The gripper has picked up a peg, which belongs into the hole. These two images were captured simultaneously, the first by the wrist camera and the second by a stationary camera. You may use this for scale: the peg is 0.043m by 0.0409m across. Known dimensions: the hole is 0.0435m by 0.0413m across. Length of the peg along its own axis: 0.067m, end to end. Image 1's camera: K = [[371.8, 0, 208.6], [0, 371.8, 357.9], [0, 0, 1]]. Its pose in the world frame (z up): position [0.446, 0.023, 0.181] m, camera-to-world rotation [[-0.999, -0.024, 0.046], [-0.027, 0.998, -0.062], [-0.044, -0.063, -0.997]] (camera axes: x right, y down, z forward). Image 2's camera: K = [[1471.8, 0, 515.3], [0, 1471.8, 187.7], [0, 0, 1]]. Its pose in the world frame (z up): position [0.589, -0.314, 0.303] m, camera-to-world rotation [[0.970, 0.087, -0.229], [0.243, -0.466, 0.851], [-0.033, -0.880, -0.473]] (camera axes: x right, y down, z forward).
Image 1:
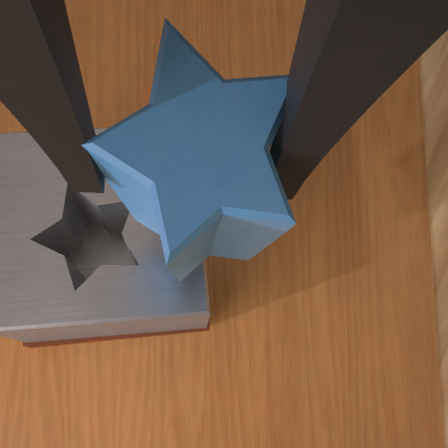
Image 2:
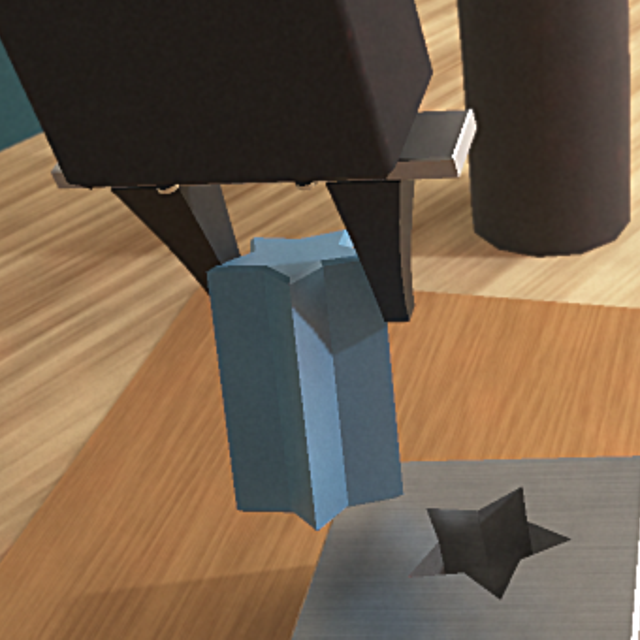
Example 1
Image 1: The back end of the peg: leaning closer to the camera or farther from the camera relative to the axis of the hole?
Closer

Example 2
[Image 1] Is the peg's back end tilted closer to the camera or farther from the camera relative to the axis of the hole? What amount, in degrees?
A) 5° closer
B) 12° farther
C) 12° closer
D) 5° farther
C

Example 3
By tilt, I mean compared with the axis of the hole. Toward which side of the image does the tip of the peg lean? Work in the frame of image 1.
Right

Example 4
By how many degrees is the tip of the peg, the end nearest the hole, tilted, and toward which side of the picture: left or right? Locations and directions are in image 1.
5° to the right

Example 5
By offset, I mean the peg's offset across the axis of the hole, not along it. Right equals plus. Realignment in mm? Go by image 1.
-40.9 mm

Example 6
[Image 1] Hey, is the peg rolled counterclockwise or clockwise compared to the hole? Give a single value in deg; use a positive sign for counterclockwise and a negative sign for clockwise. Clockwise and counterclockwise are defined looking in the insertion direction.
-5

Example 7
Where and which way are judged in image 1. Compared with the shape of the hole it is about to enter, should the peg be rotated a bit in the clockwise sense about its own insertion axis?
No

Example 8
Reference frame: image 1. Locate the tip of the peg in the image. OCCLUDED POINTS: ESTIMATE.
[198, 221]

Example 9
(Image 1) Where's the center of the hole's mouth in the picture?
[89, 235]

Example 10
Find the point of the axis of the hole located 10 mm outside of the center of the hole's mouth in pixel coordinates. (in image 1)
[82, 224]

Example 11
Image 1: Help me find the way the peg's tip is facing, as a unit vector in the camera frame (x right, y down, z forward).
[-0.04, -0.15, 0.99]

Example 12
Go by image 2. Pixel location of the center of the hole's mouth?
[485, 540]

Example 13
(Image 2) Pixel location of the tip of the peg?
[322, 494]

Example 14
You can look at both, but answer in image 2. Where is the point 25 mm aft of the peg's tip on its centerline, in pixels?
[312, 406]

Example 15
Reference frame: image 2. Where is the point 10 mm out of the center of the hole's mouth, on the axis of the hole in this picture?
[480, 510]

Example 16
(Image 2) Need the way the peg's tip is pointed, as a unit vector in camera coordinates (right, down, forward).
[0.07, 0.96, 0.26]

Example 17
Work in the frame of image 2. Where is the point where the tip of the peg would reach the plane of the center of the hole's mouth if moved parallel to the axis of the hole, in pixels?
[332, 534]

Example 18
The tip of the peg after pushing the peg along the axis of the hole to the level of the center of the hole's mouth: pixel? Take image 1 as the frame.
[197, 236]
